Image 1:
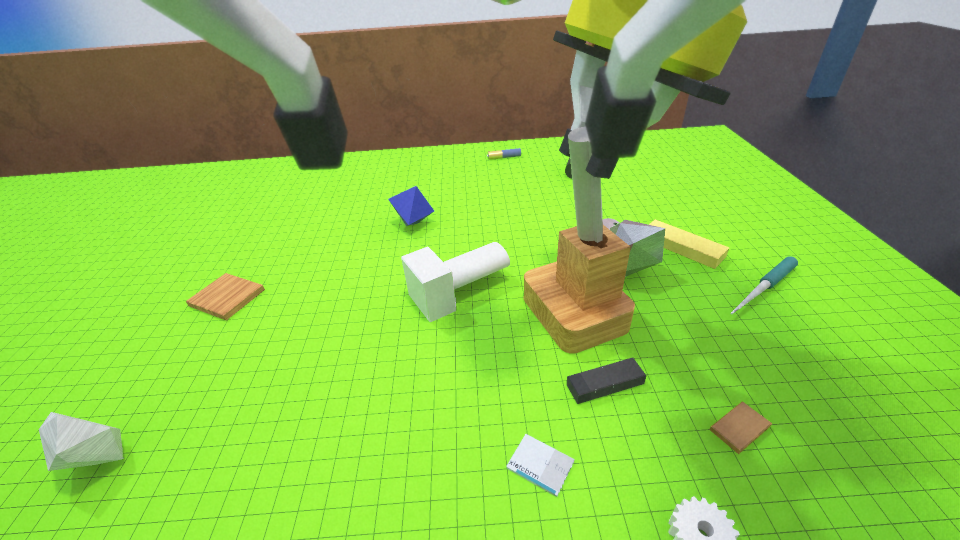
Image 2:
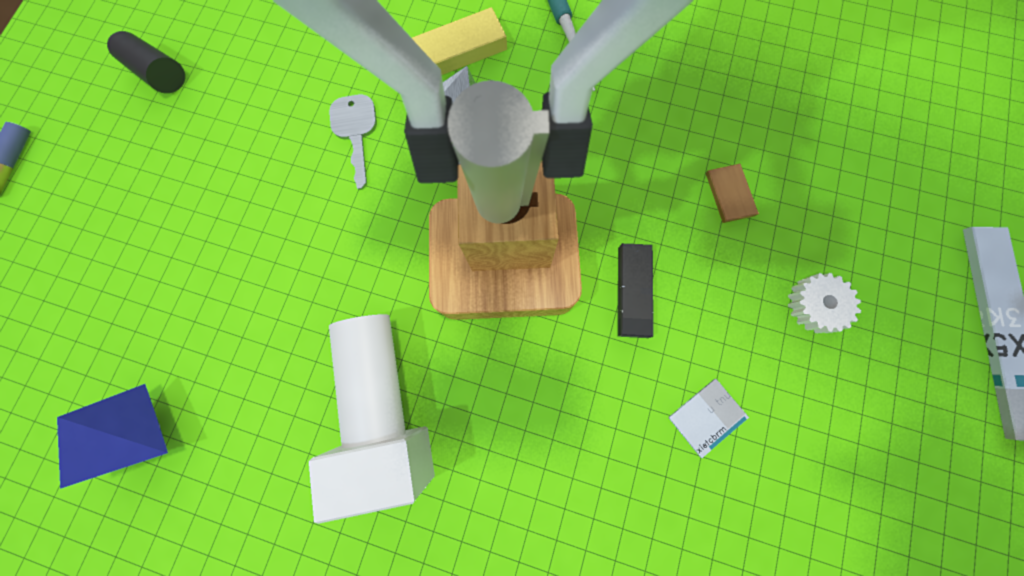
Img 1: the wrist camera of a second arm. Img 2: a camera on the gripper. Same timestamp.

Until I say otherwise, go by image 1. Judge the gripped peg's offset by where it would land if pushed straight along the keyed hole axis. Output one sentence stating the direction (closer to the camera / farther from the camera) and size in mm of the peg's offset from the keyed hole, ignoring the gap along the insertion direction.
The peg is 2 mm farther from the camera.
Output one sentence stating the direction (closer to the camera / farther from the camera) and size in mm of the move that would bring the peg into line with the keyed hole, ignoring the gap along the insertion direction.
Move it 2 mm closer to the camera.
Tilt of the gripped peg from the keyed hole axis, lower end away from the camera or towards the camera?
away
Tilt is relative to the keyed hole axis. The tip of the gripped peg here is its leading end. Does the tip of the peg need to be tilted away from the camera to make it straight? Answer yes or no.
no
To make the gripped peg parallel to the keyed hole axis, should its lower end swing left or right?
left
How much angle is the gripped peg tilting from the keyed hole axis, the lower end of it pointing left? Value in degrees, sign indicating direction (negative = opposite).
-8
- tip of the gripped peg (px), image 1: (590, 232)
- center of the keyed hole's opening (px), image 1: (593, 238)
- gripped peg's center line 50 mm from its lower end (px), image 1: (585, 172)
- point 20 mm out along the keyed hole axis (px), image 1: (596, 213)
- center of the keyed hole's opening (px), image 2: (506, 200)
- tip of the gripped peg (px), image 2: (498, 200)
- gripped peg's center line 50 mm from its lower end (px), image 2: (494, 162)
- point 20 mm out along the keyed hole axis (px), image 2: (504, 178)
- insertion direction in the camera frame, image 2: [0.02, 0.21, 0.98]
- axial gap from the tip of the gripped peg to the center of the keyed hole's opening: 3 mm
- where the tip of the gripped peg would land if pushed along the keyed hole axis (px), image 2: (498, 204)
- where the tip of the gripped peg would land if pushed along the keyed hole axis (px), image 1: (589, 236)
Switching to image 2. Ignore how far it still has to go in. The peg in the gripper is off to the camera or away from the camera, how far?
To the camera, 1 mm.
